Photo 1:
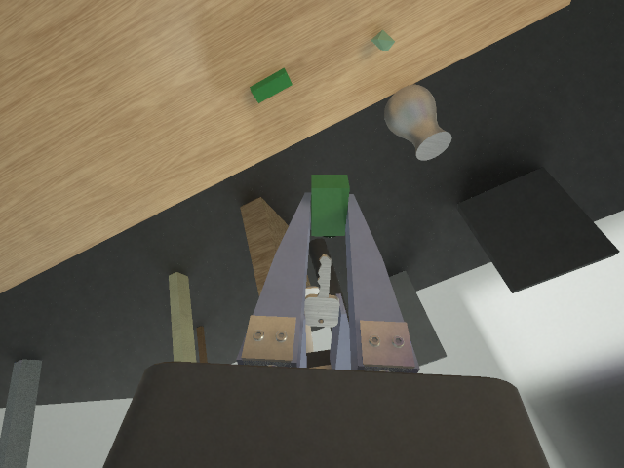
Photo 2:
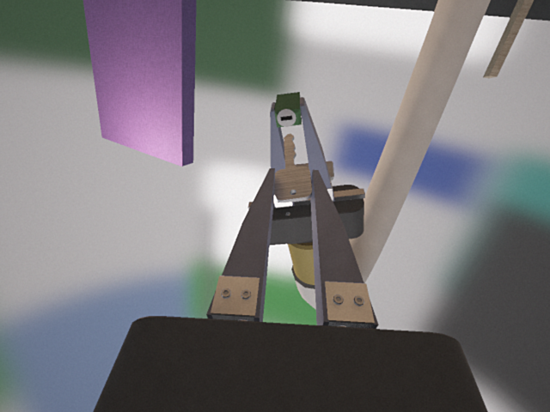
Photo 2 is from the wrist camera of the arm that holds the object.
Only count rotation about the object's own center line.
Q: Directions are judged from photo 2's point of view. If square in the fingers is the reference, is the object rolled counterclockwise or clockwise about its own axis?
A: Counterclockwise

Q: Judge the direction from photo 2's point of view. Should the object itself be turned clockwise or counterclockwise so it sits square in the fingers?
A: Clockwise

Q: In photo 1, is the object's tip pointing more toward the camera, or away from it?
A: Toward
